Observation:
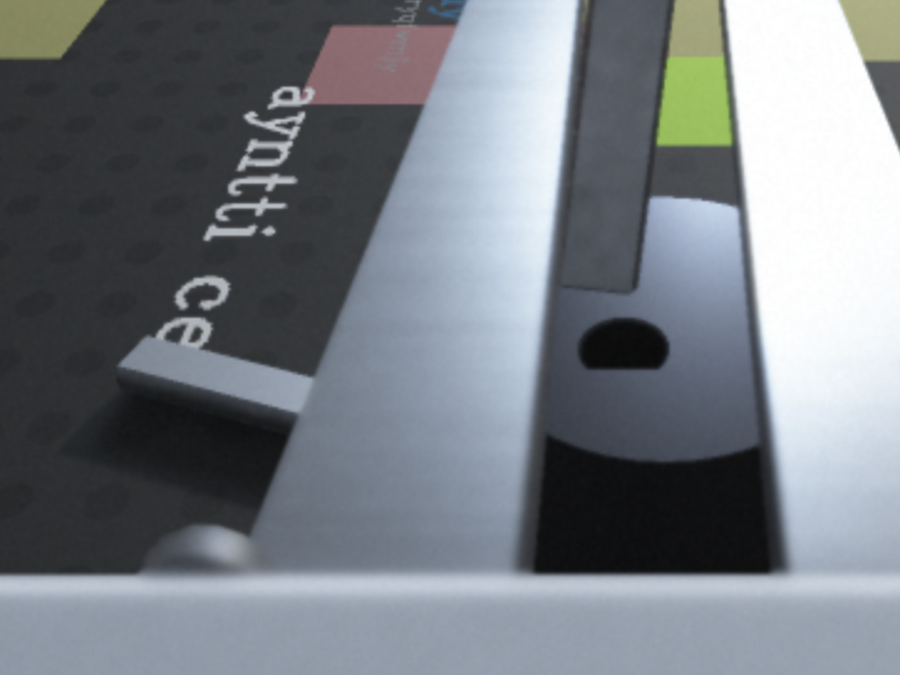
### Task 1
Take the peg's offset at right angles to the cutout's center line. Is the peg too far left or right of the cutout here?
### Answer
left
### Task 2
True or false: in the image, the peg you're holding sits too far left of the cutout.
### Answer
True
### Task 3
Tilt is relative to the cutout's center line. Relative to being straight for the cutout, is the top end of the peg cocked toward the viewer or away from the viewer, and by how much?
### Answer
Away from the viewer, 17°
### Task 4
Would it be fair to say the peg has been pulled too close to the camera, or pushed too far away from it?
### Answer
pulled
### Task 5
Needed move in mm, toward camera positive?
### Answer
-16.9 mm
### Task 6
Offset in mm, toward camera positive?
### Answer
16.9 mm
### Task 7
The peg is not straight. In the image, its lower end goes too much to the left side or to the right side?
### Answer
left
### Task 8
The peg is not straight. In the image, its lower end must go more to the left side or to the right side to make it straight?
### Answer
right
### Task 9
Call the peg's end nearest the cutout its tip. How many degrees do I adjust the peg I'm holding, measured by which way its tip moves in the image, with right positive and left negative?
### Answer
8°
